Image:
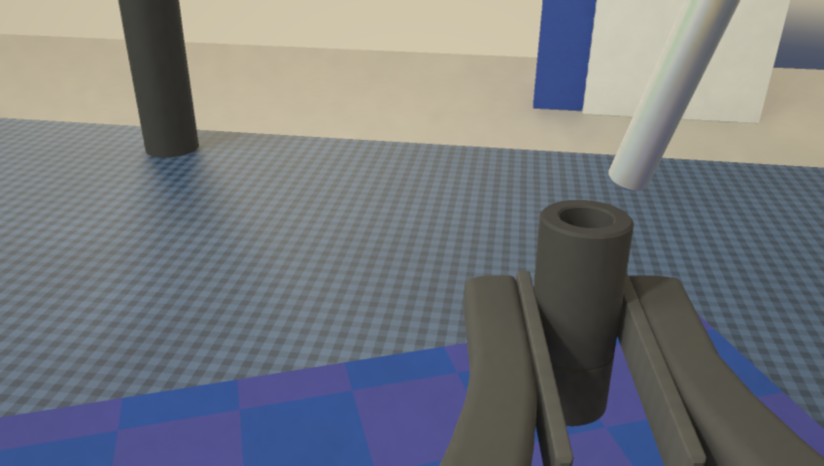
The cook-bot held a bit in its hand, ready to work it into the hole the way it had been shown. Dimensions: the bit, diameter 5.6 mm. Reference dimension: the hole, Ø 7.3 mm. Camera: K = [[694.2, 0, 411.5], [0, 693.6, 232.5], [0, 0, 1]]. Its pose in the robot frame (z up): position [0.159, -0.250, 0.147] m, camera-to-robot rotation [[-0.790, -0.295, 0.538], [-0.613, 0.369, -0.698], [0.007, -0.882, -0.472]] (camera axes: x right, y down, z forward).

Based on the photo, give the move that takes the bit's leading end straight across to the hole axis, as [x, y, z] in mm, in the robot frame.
[2.7, 6.3, 0.1]
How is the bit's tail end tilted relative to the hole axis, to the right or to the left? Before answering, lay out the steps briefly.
Leading end at [626, 181]
20 mm back along its center line: [688, 49]
If it were straight, that would be at [647, 33]
The difference has a component of 41.6 px to the right
At about 8.52 px/mm, that's 41.6 / 8.52 = 4.9 mm
Its tail end leans asin(4.9 / 20) = 14° that way, so its leading end points to the left
Answer: Right
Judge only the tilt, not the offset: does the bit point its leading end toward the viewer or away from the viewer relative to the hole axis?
Away
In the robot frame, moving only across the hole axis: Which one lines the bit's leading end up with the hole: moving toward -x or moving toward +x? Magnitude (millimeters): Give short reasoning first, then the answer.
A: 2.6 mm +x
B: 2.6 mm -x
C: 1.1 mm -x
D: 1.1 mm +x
Move to the right ≈ -4.7 mm, along [-0.93, -0.36, 0.02]
Move away from the viewer ≈ -4.9 mm, along [0.36, -0.93, -0.05]
x: -4.7 × -0.93 + -4.9 × 0.36 = 2.6 mm
Answer: A
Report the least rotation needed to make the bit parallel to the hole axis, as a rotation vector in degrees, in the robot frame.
[6, 18, 0]
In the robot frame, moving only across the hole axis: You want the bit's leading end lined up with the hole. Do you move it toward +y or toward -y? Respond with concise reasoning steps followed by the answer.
Move to the right ≈ -4.7 mm, along [-0.93, -0.36, 0.02]
Move away from the viewer ≈ -4.9 mm, along [0.36, -0.93, -0.05]
y: -4.7 × -0.36 + -4.9 × -0.93 = 6.2 mm
Answer: +y
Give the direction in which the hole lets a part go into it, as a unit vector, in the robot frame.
[-0.04, 0.04, -1.00]
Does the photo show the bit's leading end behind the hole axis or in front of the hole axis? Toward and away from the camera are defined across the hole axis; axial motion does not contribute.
Behind
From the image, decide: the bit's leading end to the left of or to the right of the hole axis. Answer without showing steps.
Right
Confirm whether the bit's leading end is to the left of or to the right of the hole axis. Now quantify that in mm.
Right, 4.7 mm
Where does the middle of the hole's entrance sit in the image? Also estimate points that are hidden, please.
[586, 216]
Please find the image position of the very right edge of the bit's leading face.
[642, 186]
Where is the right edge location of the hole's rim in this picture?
[614, 219]
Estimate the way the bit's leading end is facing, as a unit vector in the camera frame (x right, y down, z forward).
[-0.17, 0.74, 0.64]
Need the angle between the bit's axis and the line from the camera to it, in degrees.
59°
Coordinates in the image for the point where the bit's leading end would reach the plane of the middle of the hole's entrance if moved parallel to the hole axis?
[623, 206]
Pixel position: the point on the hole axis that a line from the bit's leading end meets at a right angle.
[589, 189]
